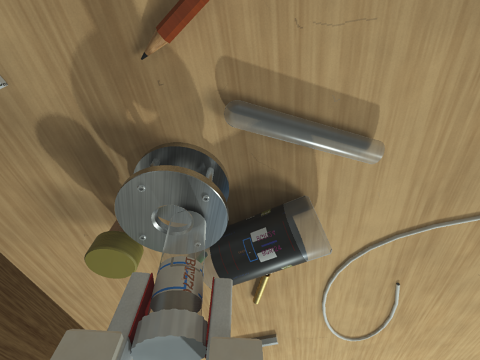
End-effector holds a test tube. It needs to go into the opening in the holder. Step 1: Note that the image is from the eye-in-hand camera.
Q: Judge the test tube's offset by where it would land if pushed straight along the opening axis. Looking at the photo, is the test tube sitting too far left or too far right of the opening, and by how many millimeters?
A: Too far right, 10 mm

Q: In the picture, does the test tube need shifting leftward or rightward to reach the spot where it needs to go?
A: It needs shifting leftward.

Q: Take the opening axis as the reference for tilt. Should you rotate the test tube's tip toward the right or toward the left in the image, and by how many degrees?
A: Toward the right, 4°

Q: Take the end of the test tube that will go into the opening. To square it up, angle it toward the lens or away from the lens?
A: Toward the lens
